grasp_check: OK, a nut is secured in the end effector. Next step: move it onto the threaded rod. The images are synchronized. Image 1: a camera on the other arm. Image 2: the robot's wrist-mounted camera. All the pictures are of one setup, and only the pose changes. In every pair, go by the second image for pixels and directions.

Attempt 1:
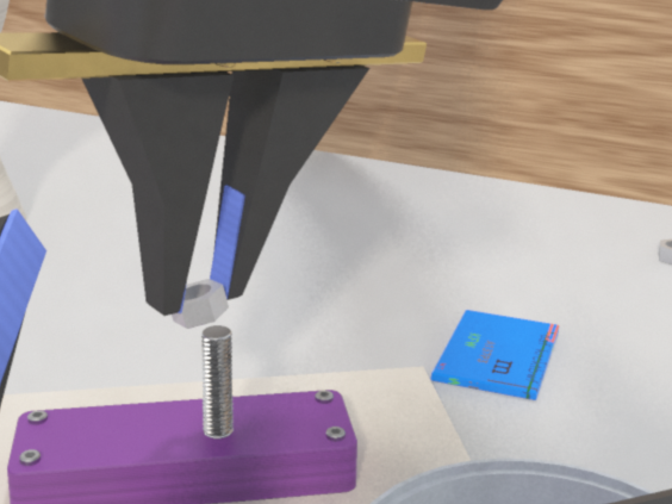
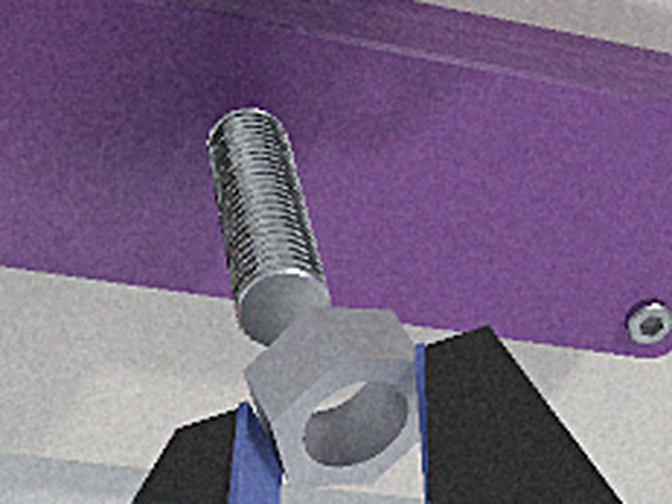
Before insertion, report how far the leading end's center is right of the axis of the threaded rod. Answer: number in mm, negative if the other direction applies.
2.2
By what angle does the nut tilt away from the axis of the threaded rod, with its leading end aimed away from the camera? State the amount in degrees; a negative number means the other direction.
-8
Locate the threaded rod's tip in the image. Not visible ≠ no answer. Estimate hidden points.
[283, 311]
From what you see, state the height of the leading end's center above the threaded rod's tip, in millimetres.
3.5 mm

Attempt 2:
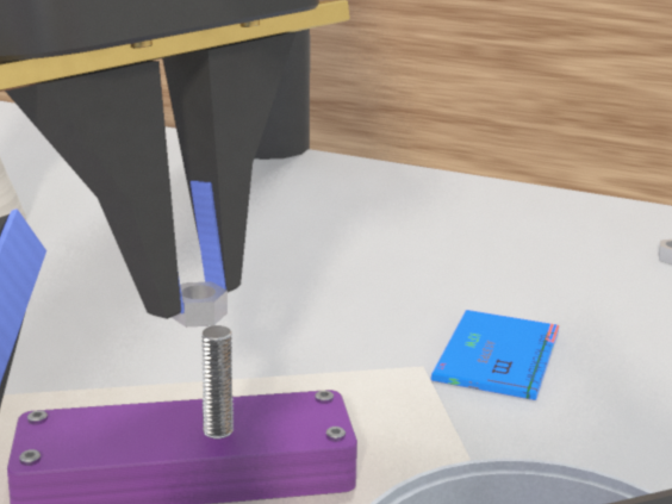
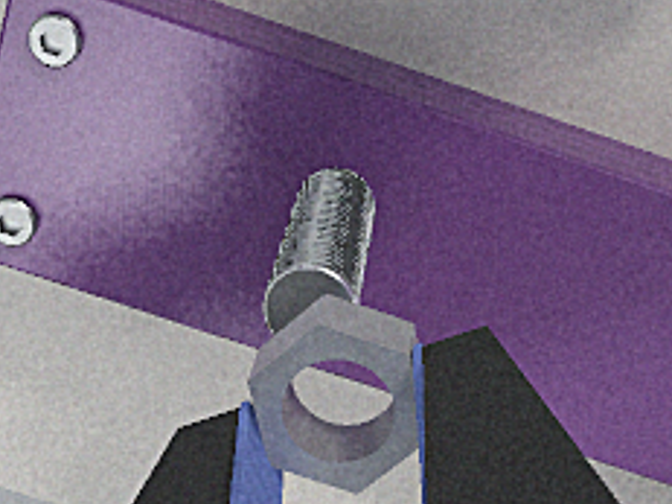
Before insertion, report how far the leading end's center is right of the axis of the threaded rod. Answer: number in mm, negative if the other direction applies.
4.0
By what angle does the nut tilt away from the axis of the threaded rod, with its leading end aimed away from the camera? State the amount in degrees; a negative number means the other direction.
-1
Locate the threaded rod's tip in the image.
[309, 310]
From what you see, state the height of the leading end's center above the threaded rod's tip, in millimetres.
3.1 mm

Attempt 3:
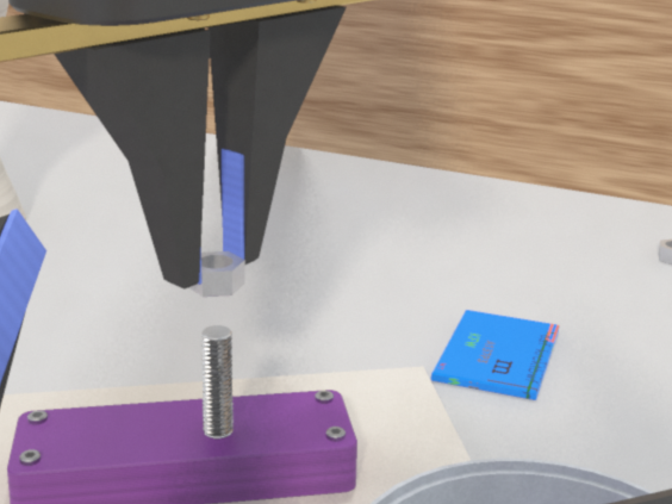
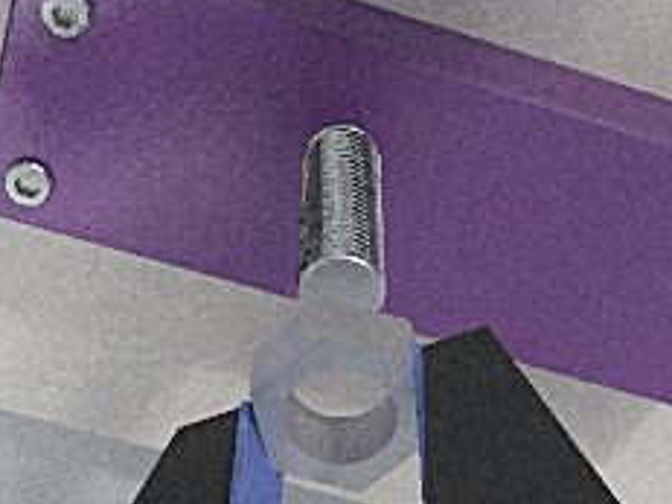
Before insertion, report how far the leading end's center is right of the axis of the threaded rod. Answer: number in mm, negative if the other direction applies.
0.0
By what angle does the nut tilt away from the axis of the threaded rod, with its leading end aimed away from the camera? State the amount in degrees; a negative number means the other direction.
0
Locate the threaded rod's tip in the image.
[341, 295]
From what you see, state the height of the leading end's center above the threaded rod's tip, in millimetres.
12.8 mm
